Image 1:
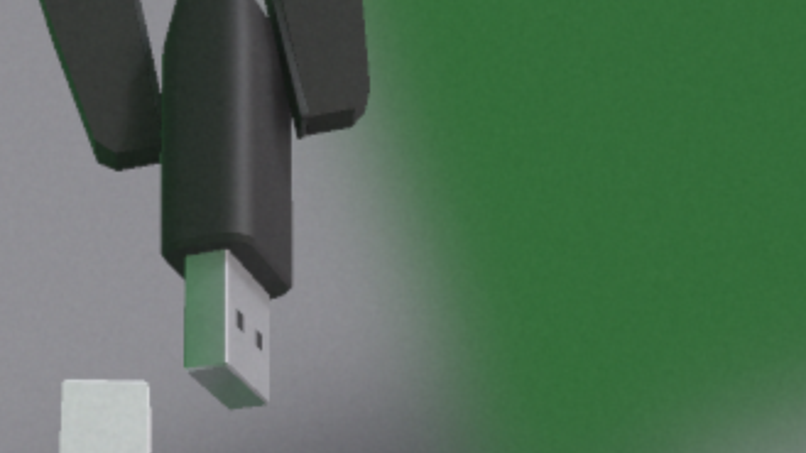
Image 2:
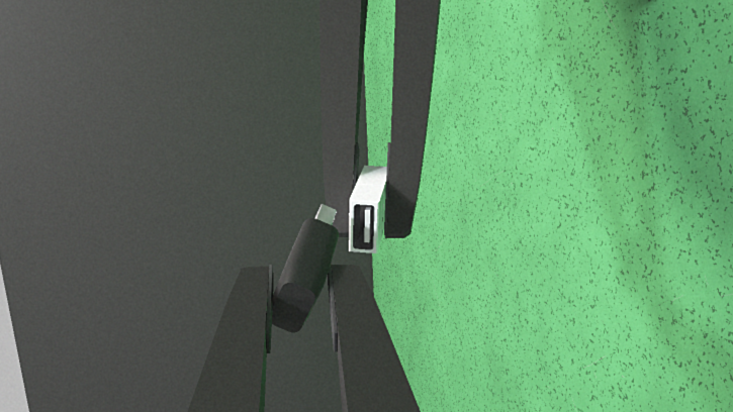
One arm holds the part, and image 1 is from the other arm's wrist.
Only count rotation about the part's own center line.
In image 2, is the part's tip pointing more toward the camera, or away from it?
away
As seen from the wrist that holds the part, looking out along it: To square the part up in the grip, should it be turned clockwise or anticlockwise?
anticlockwise
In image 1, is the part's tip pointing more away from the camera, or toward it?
toward
